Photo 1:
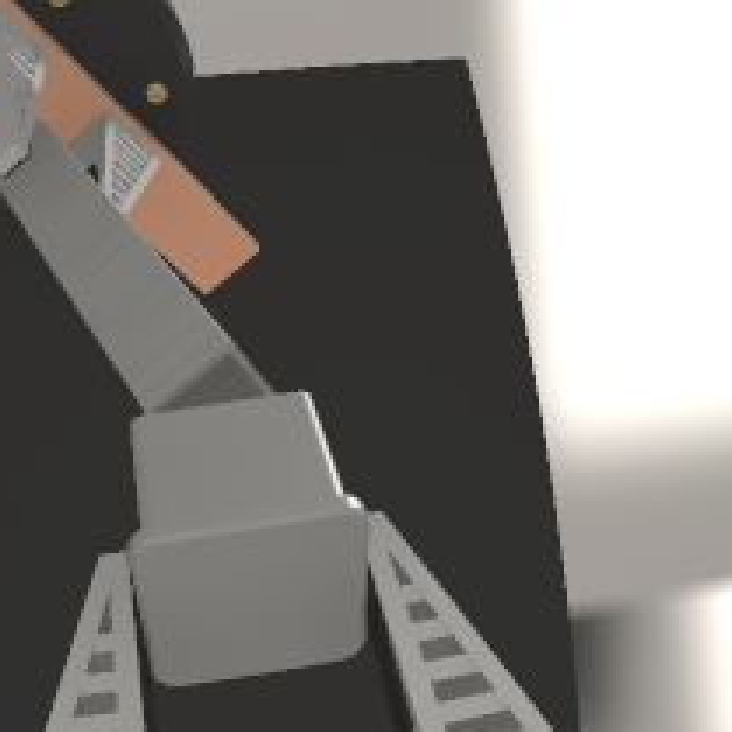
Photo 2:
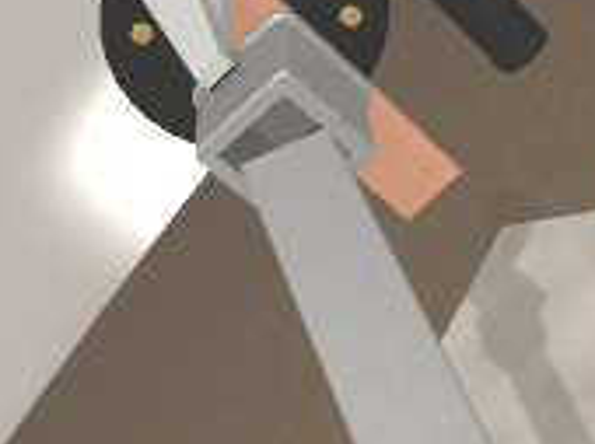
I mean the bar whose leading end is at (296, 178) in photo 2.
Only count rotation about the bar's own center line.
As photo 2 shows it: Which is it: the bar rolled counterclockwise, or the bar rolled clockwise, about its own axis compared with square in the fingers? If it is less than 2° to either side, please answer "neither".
Counterclockwise
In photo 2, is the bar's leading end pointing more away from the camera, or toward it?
Away
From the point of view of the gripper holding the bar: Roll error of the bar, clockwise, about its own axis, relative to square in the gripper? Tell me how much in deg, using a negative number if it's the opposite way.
-6.3
